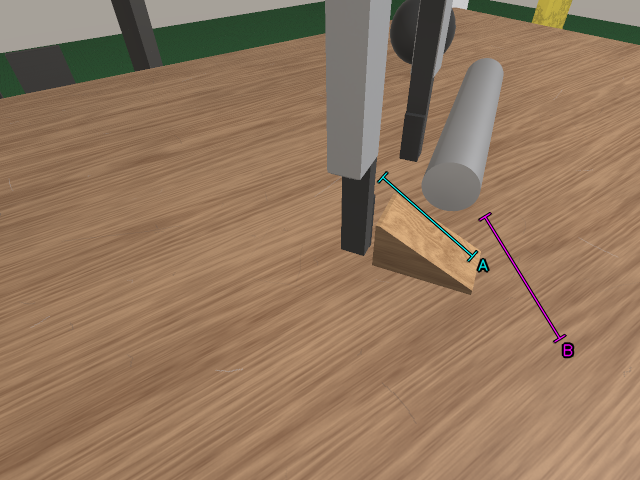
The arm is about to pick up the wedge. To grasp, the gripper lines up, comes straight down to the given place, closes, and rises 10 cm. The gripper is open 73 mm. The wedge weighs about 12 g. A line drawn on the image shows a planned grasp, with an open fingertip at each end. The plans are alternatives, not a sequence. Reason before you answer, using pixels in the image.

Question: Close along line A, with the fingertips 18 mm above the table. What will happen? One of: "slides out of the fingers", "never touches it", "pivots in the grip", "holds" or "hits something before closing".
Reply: Open fingertips: (382, 177) and (472, 256)
Way in: clear.
The fingers overlap it by 4 mm from their tips.
They meet a corner or a slope.
That's too steep for friction to hold.
Answer: slides out of the fingers

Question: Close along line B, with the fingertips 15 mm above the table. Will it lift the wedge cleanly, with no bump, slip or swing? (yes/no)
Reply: Open fingertips: (485, 216) and (559, 338)
Way in: clear.
Between the pads: nothing. They close 11 mm short of it.
Answer: no
